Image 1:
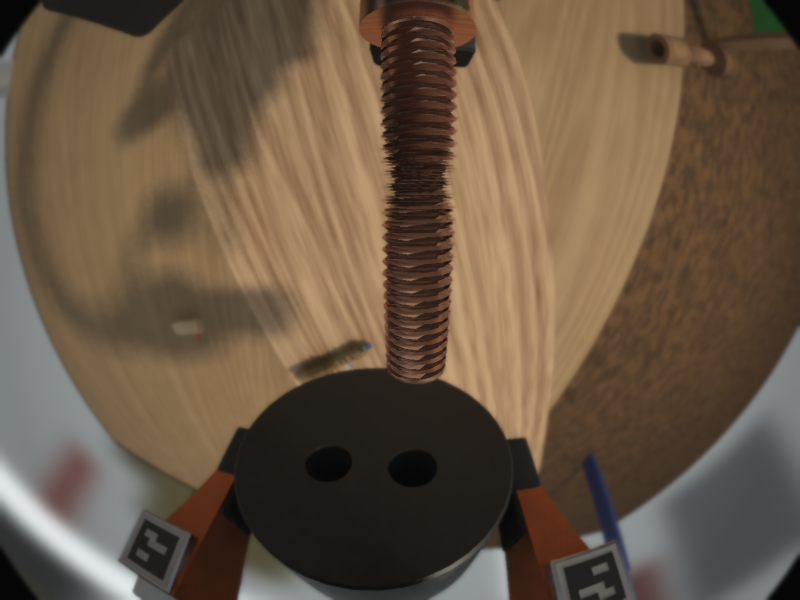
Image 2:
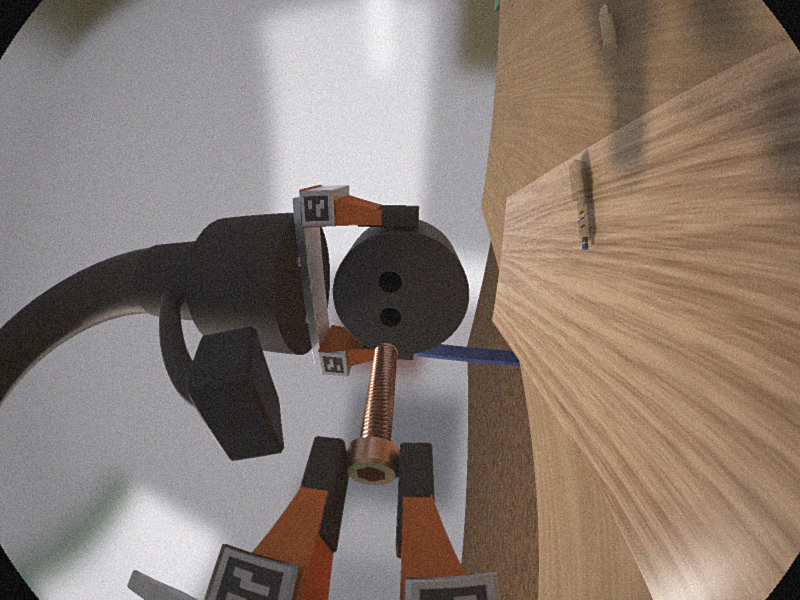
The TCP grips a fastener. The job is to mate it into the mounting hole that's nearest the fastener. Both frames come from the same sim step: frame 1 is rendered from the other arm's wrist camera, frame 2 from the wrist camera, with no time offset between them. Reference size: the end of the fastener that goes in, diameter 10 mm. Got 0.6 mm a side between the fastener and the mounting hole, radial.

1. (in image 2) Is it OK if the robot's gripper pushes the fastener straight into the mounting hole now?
Yes. It's lined up and straight, so guide it straight in.
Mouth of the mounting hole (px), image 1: (412, 467)
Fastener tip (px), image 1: (415, 366)
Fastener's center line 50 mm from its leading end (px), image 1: (417, 34)
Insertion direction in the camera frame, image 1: [0.00, 0.92, 0.40]
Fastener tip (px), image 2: (386, 351)
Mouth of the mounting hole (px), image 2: (390, 317)
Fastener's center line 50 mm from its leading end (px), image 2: (374, 449)
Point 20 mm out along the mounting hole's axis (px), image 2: (387, 339)
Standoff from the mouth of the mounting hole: 29.2 mm
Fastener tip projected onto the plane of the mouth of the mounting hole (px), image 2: (390, 317)
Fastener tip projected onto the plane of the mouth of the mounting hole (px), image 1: (412, 467)
